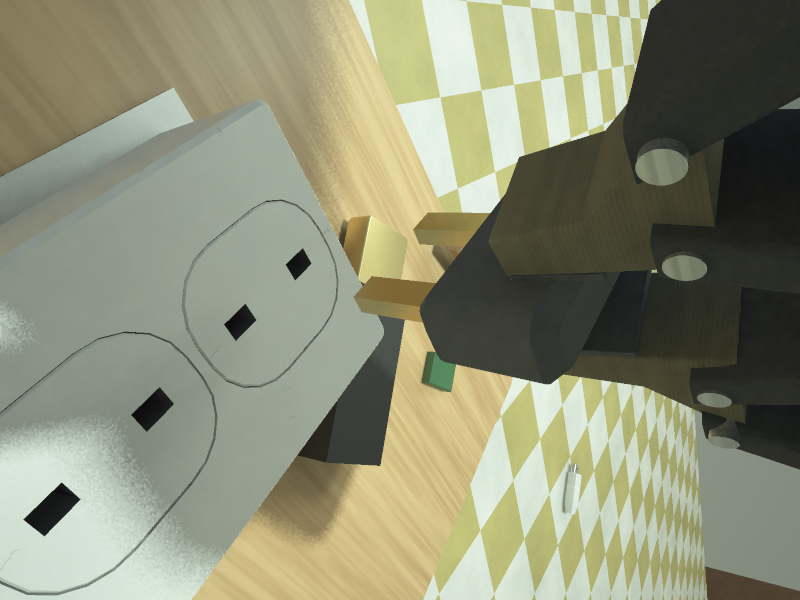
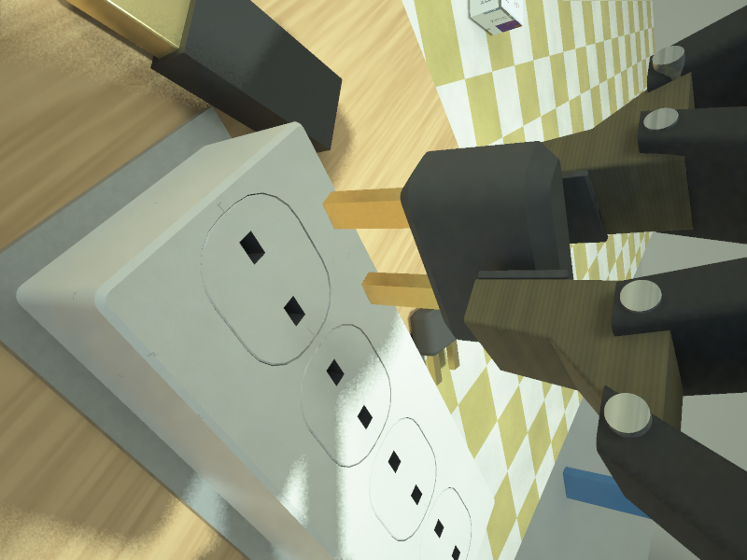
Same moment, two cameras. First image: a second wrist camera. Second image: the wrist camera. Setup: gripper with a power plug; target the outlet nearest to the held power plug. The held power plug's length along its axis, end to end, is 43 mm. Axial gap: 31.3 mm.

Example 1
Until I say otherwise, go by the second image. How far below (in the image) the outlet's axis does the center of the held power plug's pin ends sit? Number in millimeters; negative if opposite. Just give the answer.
-6.5
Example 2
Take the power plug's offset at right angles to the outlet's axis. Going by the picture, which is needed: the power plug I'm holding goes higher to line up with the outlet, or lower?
lower
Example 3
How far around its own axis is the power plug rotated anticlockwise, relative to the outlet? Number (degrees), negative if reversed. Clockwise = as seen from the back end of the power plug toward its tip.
3
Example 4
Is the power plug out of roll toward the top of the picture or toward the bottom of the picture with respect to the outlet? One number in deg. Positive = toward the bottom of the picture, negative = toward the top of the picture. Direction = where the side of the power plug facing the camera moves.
3
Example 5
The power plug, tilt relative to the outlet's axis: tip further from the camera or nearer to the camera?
nearer
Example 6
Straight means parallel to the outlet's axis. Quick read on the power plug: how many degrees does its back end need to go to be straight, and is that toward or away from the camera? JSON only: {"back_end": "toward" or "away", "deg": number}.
{"back_end": "toward", "deg": 6}
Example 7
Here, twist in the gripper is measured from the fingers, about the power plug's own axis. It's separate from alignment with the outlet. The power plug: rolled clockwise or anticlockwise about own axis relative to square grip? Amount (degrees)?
clockwise, 12°
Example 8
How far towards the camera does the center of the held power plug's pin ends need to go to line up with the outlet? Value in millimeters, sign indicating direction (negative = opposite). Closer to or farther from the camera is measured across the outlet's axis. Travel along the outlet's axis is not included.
-6.6
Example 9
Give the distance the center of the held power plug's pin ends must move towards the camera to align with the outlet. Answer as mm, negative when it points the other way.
-6.6
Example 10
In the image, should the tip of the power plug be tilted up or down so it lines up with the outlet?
down
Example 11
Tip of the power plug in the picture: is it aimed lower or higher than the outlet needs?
higher
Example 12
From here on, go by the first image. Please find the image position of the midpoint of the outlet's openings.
(271, 291)
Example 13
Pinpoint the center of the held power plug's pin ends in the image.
(394, 259)
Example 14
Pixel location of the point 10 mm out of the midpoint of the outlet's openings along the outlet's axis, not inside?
(300, 291)
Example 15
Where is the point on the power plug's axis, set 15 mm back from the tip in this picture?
(454, 264)
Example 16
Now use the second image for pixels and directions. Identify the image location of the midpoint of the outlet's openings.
(274, 280)
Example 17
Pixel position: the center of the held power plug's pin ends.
(350, 251)
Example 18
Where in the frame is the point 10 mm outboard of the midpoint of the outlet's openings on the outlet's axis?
(301, 280)
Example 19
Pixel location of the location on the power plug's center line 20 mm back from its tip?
(437, 253)
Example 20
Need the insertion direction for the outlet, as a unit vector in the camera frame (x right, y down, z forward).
[-0.80, 0.00, 0.60]
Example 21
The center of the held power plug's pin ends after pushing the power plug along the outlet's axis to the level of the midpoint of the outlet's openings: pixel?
(254, 255)
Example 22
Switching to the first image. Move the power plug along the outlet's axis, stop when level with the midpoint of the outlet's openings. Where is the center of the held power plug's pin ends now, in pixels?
(292, 265)
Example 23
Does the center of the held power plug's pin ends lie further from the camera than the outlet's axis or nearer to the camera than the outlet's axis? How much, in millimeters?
further, 6.9 mm
